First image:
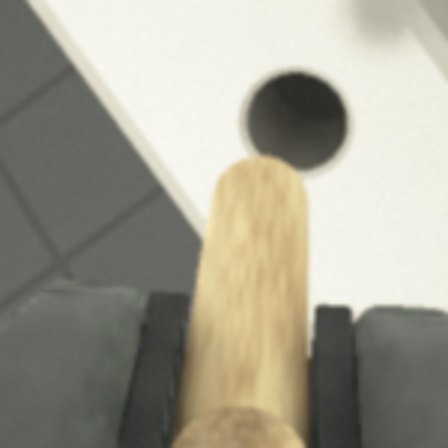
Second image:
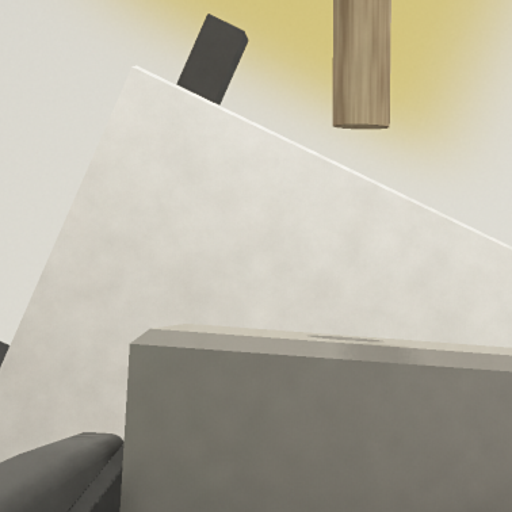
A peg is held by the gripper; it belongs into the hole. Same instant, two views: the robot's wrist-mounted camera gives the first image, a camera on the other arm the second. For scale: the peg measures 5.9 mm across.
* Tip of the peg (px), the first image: (259, 203)
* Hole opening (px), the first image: (296, 123)
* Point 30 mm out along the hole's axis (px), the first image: (243, 239)
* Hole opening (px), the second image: (345, 338)
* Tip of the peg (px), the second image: (361, 126)
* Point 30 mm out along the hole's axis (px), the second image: (366, 49)
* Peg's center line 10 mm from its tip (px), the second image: (362, 26)
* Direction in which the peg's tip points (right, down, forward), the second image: [-0.02, 0.99, 0.14]
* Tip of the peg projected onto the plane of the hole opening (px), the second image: (345, 338)
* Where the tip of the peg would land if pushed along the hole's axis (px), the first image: (296, 123)
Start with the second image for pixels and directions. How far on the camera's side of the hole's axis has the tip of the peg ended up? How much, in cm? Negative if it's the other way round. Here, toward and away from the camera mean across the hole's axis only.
0.00
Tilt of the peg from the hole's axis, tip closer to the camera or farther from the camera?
Farther
